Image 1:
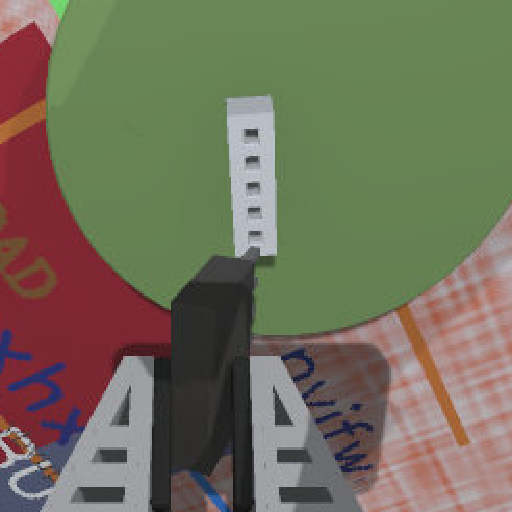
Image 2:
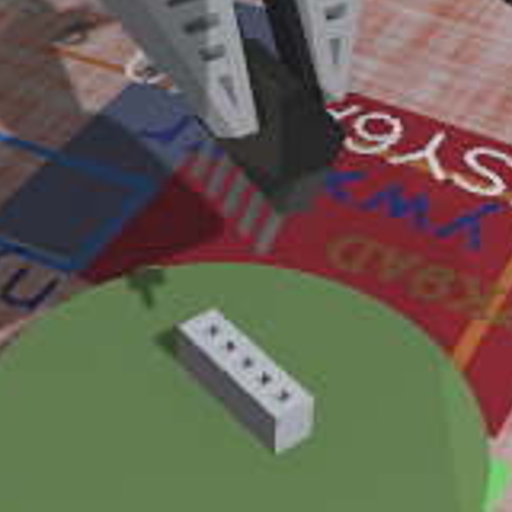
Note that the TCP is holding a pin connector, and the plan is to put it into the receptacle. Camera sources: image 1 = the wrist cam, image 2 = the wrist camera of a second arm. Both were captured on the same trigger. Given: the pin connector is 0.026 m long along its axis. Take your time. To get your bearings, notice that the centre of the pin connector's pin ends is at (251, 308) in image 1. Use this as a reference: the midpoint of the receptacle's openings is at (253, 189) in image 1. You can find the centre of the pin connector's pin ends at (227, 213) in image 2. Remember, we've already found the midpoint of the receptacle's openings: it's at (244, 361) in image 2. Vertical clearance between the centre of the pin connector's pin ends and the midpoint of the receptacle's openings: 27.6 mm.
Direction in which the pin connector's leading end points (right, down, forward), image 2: [-0.35, 0.66, 0.66]
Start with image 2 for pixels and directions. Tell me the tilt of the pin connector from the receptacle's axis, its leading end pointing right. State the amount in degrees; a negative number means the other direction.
-20
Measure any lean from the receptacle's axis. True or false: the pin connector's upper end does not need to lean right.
true
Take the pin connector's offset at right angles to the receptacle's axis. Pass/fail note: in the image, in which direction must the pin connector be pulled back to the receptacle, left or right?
Right
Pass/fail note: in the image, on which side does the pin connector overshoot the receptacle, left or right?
Left
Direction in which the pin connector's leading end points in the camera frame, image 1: [0.36, -0.47, 0.81]
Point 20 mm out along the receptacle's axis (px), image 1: (258, 242)
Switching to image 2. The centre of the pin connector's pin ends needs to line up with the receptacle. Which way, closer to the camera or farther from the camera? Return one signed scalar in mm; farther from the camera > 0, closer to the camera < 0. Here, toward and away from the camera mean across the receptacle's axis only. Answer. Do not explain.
-7.2
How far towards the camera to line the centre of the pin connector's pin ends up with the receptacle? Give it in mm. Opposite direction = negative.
7.2
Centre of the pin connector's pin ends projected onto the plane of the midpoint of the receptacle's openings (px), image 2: (225, 333)
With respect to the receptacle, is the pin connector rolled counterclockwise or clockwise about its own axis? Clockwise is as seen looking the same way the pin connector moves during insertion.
Clockwise
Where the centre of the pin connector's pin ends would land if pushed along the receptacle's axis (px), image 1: (246, 227)
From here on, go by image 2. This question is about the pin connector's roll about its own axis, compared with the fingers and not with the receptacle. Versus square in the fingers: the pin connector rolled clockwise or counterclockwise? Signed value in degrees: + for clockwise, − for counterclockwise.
1
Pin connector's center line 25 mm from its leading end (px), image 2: (284, 90)
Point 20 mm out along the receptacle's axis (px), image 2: (246, 275)
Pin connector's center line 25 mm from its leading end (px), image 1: (194, 389)
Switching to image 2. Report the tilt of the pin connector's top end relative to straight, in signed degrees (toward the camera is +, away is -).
-6°
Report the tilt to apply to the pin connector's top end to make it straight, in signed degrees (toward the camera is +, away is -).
+6°
